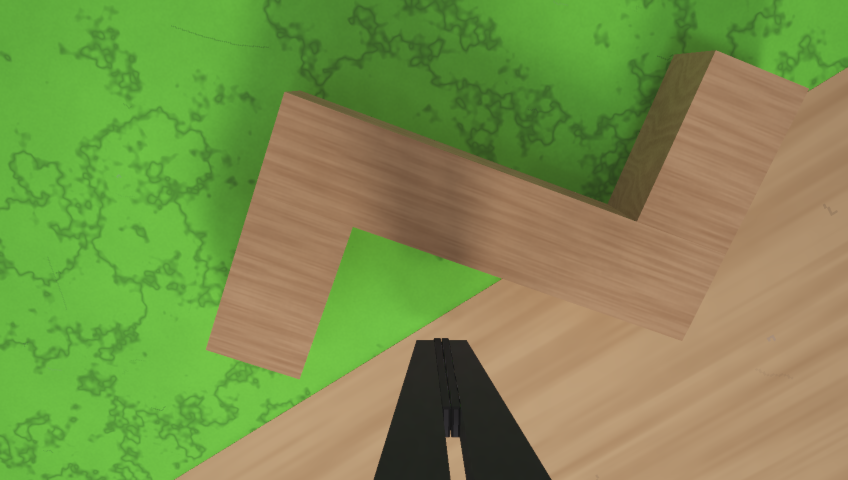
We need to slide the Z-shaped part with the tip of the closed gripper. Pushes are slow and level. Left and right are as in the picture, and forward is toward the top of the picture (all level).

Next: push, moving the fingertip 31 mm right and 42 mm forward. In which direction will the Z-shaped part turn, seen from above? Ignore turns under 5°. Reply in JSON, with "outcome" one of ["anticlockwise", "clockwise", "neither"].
{"outcome": "anticlockwise"}

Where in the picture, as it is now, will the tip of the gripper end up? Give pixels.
(565, 191)

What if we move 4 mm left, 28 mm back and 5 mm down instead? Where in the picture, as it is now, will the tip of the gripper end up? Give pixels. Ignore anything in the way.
(424, 433)

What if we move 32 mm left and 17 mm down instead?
(325, 326)
